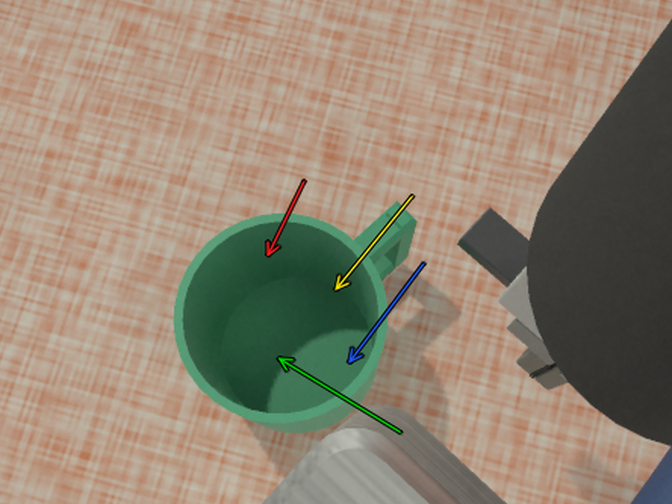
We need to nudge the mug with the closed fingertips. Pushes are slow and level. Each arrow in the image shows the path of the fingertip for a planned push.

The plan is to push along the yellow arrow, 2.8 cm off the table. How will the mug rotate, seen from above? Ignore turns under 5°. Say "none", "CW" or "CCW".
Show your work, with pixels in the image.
The push goes from [412, 196] to [336, 288].
In the image, it goes mostly down.
The center of mass is at [301, 329].
The push's line passes through the center of mass.
Pushing down, through the center of mass, slides it with almost no turn.
Answer: none
